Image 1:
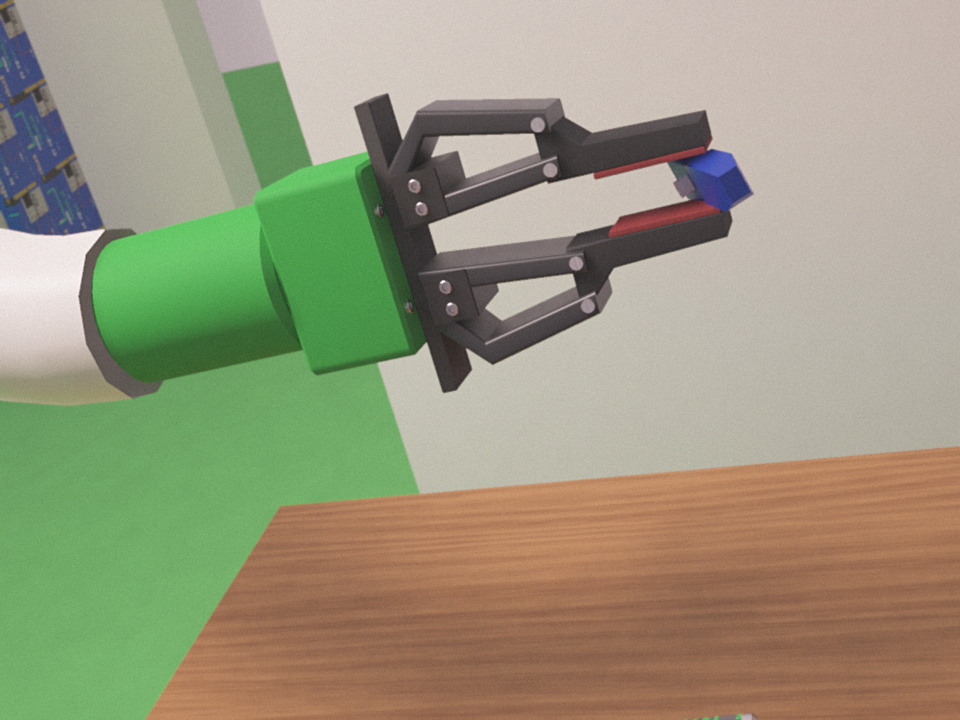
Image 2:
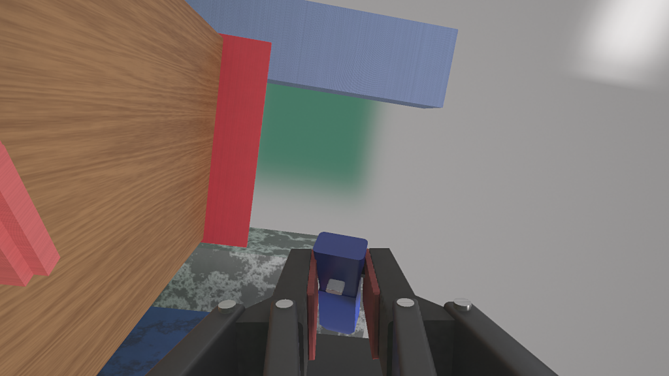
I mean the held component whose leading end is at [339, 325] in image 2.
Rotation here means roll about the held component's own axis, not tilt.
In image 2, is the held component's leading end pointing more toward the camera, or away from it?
Away

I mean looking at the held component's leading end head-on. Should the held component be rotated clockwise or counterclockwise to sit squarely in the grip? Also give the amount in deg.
Clockwise, 15 deg

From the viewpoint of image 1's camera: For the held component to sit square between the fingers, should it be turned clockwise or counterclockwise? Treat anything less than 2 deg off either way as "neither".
Clockwise
